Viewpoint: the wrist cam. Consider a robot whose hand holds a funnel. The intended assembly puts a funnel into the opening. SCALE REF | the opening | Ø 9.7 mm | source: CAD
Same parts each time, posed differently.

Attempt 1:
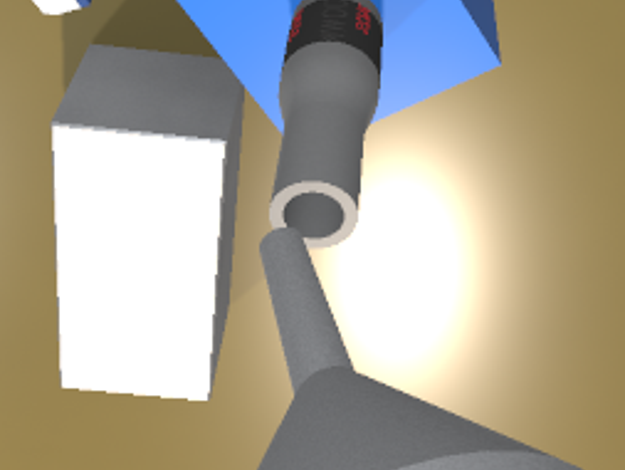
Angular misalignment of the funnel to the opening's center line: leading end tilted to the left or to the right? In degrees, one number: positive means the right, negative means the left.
-19

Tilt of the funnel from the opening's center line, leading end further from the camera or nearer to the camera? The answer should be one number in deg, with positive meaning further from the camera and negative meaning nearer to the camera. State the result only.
4

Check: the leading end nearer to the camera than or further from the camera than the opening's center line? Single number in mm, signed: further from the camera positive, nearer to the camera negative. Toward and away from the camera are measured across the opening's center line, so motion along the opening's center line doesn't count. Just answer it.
-0.4
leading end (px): x=281, y=244
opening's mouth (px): x=313, y=215
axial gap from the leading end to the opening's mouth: 7.2 mm

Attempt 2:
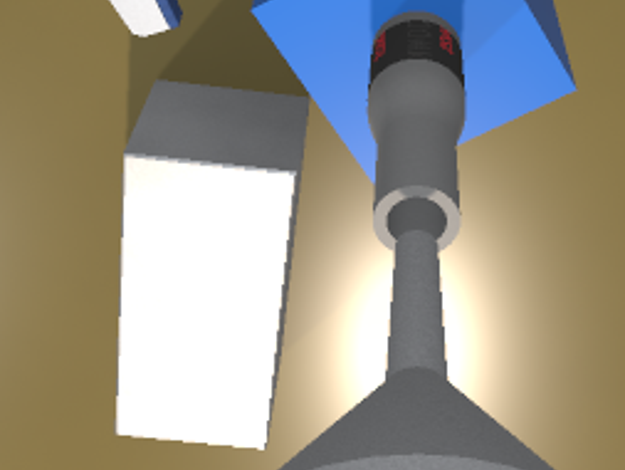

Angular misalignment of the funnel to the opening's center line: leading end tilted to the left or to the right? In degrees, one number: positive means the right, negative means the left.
0

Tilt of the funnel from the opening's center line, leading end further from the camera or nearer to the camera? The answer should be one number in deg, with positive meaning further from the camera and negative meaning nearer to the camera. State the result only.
0

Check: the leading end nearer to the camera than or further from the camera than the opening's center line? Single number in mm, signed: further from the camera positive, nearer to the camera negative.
0.0
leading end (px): x=416, y=247
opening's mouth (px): x=416, y=221
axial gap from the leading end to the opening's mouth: 5.9 mm

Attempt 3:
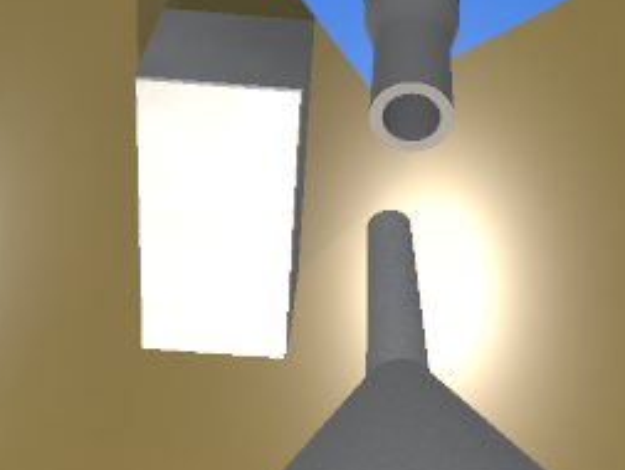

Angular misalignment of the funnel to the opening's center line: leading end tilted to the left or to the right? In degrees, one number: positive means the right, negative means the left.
-4

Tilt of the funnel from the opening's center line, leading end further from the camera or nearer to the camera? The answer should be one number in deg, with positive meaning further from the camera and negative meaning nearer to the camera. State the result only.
-2

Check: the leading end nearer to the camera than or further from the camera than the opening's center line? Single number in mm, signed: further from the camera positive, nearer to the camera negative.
6.6
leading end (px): x=389, y=226
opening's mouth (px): x=411, y=117
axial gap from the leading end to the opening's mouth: 18.3 mm

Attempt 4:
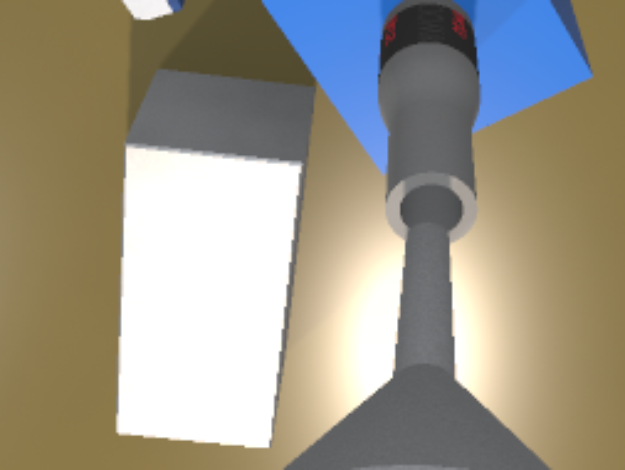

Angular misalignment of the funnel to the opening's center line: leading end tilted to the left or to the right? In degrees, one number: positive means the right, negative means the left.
2

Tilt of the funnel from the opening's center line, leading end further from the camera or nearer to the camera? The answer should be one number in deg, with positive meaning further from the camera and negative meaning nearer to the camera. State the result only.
-2

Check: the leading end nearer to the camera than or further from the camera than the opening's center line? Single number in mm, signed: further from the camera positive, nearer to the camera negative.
4.8
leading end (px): x=427, y=239
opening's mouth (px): x=431, y=210
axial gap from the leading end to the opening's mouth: 0.8 mm

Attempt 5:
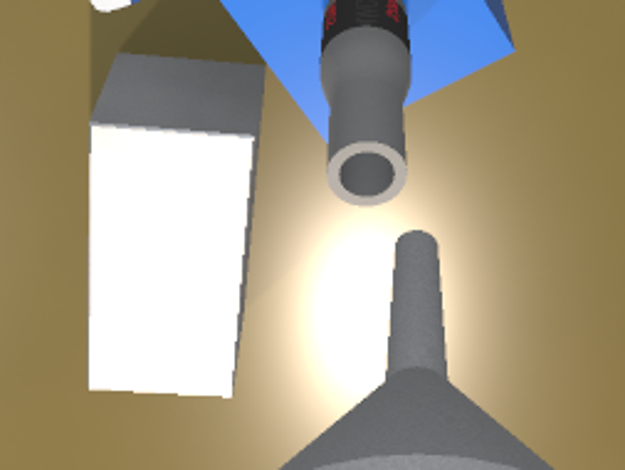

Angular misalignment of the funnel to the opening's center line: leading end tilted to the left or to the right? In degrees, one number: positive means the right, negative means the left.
3

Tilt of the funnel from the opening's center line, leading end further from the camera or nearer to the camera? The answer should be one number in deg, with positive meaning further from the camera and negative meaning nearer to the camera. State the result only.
2

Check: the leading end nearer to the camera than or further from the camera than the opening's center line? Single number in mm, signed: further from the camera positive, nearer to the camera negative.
-3.1
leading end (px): x=416, y=247
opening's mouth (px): x=366, y=174
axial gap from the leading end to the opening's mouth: 21.8 mm

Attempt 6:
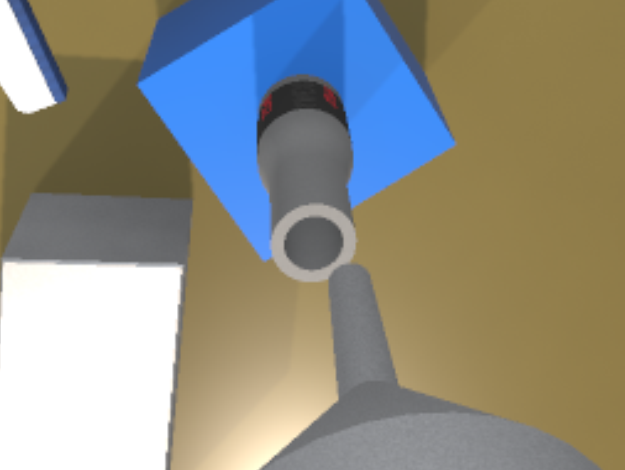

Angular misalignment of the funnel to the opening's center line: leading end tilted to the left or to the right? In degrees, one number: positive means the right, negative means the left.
-1

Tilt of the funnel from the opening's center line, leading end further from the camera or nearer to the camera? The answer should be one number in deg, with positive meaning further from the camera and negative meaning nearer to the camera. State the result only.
-4

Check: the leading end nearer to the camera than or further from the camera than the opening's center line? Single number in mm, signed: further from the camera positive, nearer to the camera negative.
1.4
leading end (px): x=349, y=282
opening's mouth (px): x=313, y=243
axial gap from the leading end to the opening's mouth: 10.7 mm

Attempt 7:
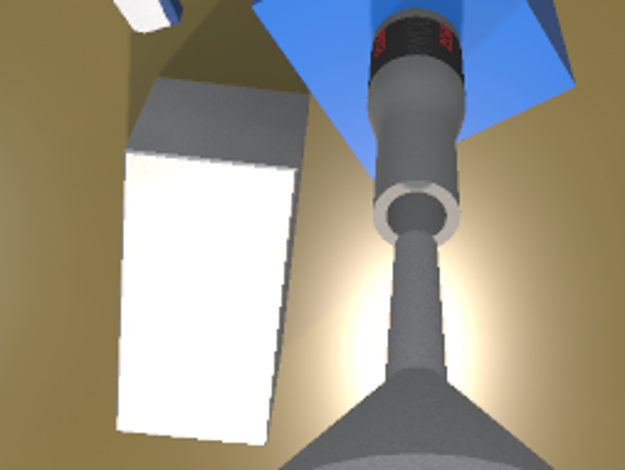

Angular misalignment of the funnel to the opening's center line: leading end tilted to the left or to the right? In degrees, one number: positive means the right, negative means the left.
0

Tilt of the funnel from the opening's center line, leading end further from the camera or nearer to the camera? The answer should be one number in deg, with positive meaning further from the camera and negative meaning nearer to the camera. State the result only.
0

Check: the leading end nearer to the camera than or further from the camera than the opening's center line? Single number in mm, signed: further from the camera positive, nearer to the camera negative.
0.4
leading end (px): x=416, y=247
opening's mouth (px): x=416, y=216
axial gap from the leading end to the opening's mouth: 6.9 mm
